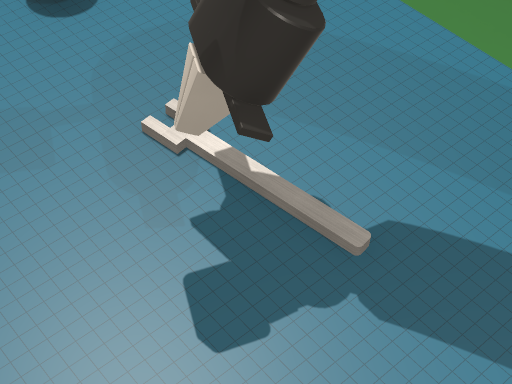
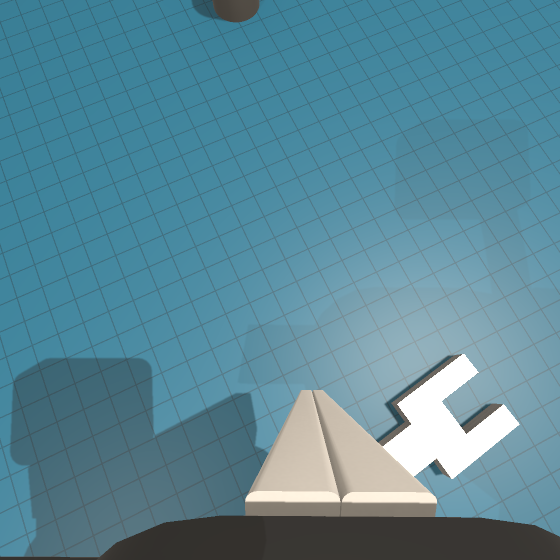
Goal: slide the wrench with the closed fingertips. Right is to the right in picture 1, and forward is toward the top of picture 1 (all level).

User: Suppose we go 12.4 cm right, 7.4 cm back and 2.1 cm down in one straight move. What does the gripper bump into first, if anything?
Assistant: Nothing
